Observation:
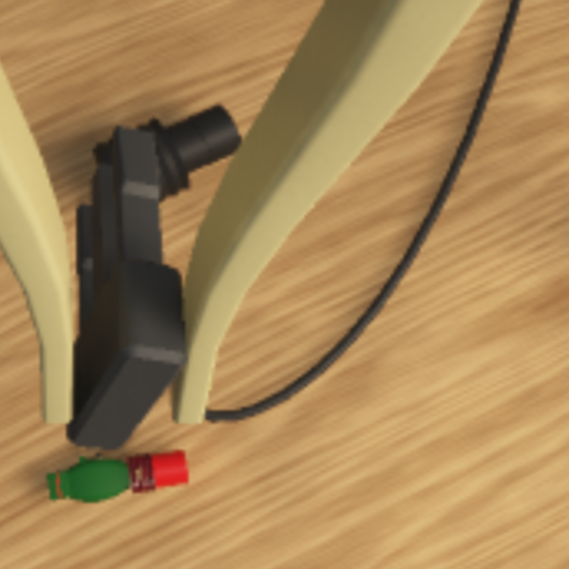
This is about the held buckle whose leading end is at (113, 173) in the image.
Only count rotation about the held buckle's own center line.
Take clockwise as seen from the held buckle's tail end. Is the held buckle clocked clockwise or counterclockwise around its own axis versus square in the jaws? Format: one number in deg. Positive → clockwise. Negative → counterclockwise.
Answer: 16

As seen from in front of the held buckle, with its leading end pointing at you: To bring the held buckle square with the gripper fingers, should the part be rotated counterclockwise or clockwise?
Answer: clockwise
